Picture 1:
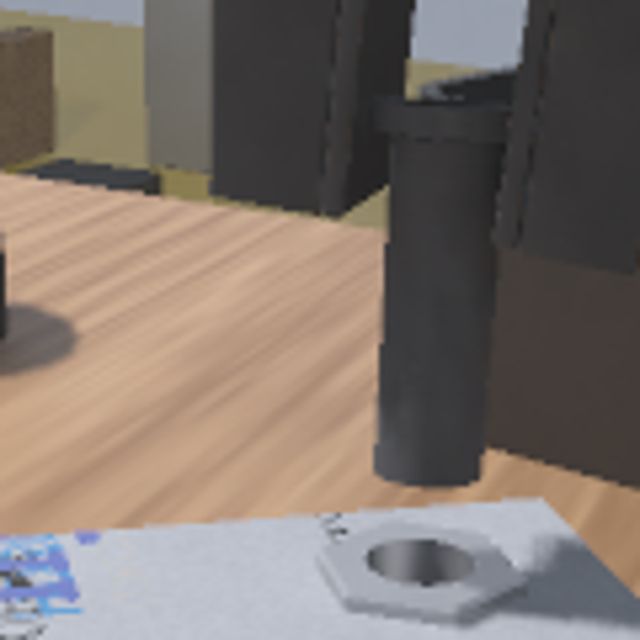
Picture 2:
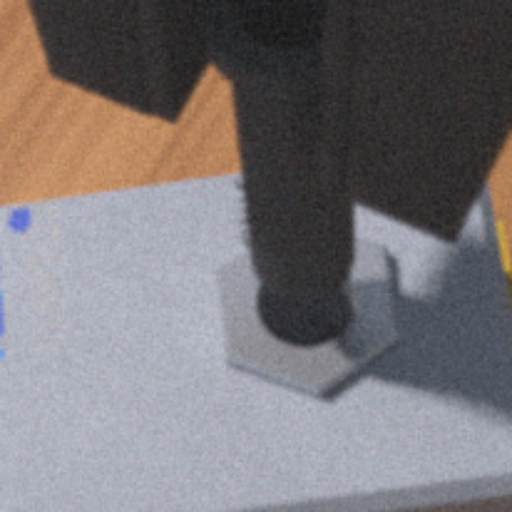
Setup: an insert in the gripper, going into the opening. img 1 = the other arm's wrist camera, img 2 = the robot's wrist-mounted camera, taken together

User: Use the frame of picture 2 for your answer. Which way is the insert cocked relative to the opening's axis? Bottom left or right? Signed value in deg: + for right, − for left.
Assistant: -2
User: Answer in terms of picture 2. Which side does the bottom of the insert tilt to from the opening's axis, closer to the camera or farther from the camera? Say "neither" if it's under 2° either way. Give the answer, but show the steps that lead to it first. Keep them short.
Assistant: Bottom at (302, 256)
20 mm back along its center line: (292, 85)
If it were straight, that would be at (286, 111)
The difference has a component of 25.4 px farther from the camera
At about 12.77 px/mm, that's 25.4 / 12.77 = 2.0 mm
Its rear end leans asin(2.0 / 20) = 6° that way, so its bottom points closer to the camera
=> Closer
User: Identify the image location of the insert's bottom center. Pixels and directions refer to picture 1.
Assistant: (427, 472)
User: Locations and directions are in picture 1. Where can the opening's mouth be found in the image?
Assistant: (420, 561)
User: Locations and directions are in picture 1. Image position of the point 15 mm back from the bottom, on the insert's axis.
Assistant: (440, 277)
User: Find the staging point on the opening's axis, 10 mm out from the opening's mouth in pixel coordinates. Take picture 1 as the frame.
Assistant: (429, 443)
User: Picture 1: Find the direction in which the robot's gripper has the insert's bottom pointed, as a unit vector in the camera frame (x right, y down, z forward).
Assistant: [-0.07, 0.94, 0.34]
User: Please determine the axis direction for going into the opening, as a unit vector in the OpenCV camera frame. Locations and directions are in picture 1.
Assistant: [-0.07, 0.90, 0.44]
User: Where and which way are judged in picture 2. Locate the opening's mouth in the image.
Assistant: (307, 300)
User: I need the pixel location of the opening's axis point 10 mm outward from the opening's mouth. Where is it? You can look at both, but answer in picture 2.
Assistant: (300, 241)
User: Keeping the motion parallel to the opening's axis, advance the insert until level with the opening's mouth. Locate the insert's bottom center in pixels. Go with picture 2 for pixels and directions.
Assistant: (307, 299)
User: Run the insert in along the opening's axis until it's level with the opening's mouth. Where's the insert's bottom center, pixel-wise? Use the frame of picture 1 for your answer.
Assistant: (421, 561)
